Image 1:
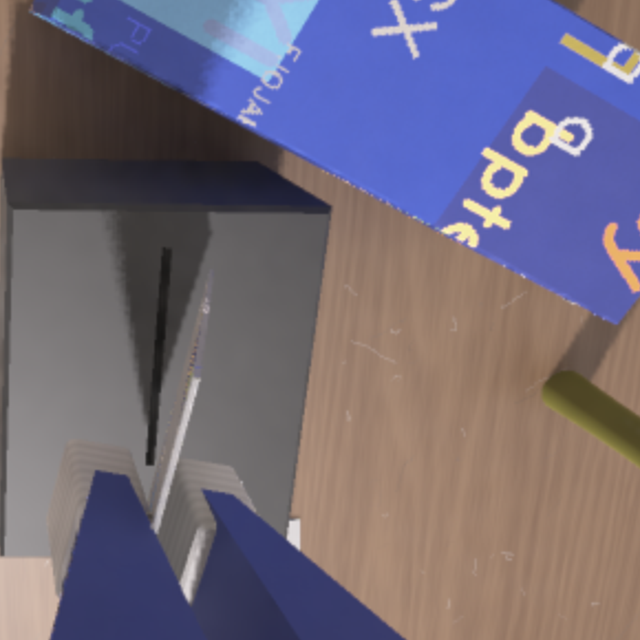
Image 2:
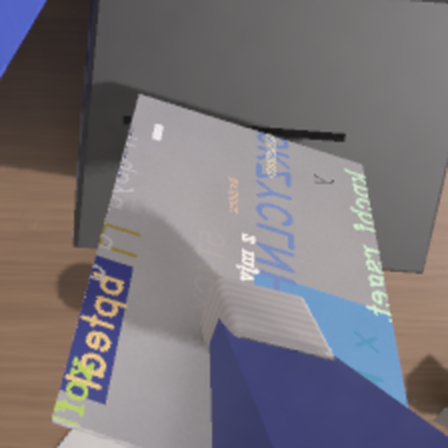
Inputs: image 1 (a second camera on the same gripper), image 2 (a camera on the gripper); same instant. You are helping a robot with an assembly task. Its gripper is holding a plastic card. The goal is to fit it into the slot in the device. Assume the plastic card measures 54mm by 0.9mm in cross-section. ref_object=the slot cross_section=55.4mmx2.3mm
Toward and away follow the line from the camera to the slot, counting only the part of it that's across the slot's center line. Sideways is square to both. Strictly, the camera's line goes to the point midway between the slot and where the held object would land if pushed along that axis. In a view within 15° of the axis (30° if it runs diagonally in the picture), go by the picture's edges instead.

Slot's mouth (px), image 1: [158, 360]
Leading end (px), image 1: [180, 385]
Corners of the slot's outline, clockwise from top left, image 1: [162, 248], [172, 248], [154, 465], [145, 464]
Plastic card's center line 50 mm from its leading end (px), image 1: [162, 471]
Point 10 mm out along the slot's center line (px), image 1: [168, 380]
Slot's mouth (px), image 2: [234, 129]
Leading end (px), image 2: [249, 130]
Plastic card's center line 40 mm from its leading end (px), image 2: [246, 248]
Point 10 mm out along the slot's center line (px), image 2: [242, 142]
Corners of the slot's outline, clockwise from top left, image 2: [123, 115], [345, 133], [344, 142], [123, 124]
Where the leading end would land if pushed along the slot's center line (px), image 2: [241, 117]
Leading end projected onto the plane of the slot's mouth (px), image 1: [170, 365]
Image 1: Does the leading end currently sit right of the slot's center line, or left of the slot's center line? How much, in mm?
Right, 2 mm
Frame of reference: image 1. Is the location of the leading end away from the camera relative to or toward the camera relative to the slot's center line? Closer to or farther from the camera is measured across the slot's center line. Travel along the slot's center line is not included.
Away
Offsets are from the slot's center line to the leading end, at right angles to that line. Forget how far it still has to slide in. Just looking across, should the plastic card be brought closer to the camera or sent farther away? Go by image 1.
closer
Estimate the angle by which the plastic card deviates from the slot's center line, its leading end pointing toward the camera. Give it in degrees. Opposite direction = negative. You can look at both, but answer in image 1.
-17.3
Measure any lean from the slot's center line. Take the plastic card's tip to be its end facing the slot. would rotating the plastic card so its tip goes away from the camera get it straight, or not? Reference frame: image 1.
no
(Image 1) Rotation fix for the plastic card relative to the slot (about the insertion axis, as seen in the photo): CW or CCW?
CCW
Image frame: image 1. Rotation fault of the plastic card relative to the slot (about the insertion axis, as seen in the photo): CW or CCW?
CW
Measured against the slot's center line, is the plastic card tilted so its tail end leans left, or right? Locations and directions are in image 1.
Left
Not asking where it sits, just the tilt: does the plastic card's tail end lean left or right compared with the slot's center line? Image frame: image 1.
Left
